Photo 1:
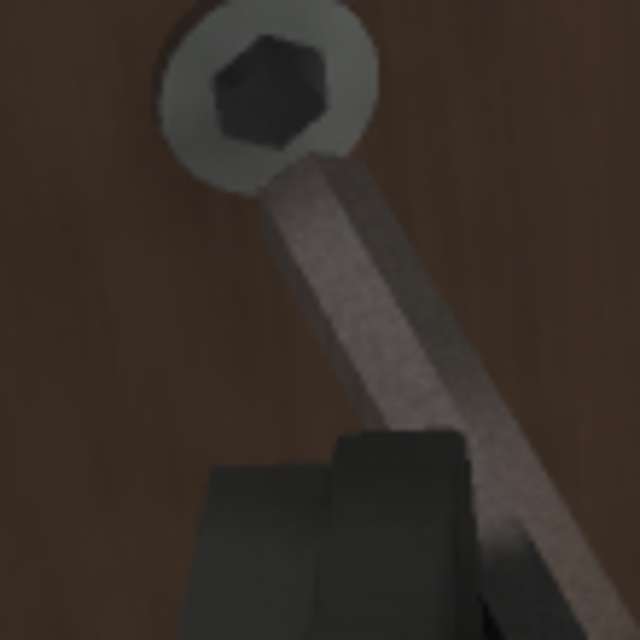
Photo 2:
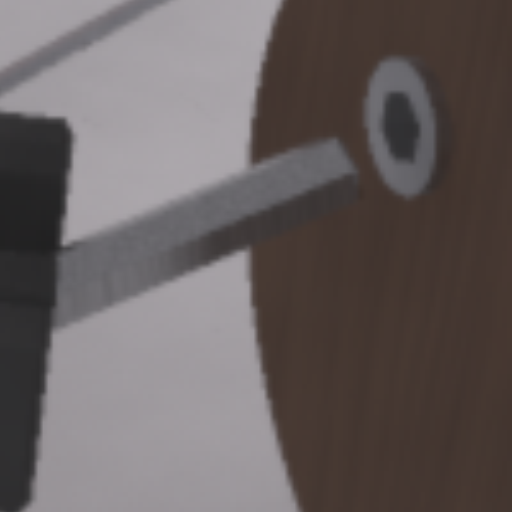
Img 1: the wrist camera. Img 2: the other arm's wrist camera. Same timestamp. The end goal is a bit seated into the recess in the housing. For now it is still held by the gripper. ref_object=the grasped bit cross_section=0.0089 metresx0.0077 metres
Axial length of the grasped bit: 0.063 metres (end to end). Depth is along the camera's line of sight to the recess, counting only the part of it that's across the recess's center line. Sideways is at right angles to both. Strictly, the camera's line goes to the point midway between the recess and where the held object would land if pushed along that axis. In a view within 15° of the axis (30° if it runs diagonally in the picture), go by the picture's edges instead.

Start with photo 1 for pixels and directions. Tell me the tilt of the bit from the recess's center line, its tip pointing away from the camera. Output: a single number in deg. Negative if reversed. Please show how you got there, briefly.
If it were straight, the bit would be seen about 33° from end-on
It's seen about 50° from end-on
Its rear end leans 50 - 33 = 17° away from the camera, so its tip points towards the camera
Answer: -17
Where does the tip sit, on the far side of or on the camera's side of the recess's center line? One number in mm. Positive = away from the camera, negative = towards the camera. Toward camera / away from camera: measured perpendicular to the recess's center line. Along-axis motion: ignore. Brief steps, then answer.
Photo 1: tip at (307, 191), recess at (271, 93)
Photo 2: tip at (344, 166), recess at (400, 127)
Let g be the gap along the axis, d the offset away from photo 1's camera, and s the offset to the right in photo 1
s ≈ -2.1 mm
In photo 1 it looks 7.0 mm out along the axis: 0.52 g + 0.85 d + 0.01 s = 7.0
In photo 2 it looks 7.0 mm out along the axis: 0.88 g + 0.07 d - 0.48 s = 7.0
Solving: g = 6.5 mm, d = 4.3 mm
Answer: 4.3
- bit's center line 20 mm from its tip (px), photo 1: (421, 392)
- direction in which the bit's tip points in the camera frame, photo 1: [-0.47, -0.70, 0.53]
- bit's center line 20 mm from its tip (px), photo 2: (193, 231)
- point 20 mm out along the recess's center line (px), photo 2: (246, 144)
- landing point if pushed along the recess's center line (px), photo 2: (393, 161)
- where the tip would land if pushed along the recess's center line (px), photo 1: (277, 151)
